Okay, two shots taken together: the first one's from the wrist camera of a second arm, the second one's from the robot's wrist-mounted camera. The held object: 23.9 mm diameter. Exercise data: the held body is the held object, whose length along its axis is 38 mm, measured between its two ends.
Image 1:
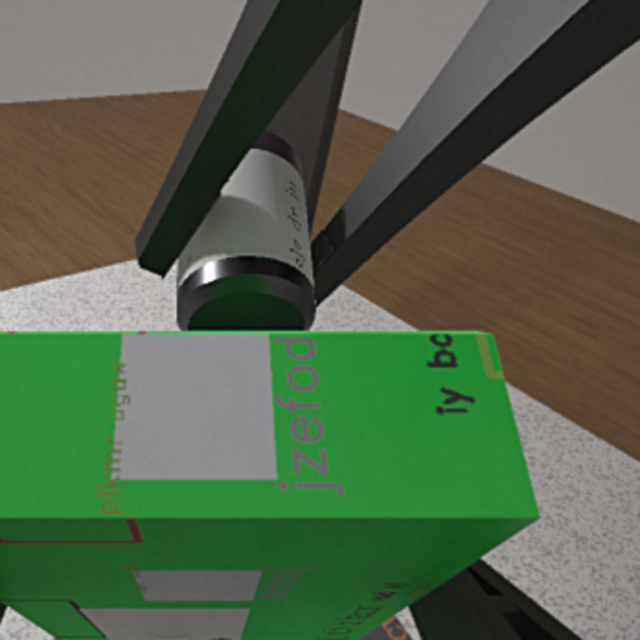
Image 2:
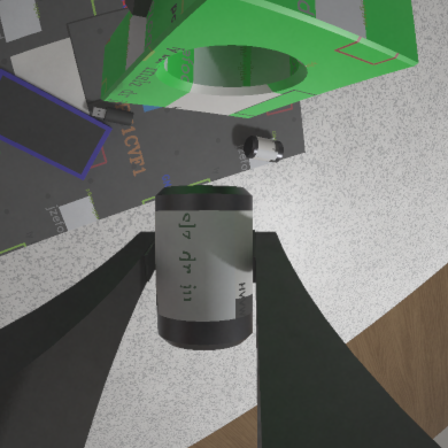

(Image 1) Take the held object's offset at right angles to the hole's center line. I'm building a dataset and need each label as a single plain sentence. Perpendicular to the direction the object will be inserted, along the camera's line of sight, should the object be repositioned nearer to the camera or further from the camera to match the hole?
It should be repositioned nearer to the camera.
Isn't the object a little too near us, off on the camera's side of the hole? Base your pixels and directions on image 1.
No
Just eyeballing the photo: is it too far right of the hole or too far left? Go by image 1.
It's too far right.
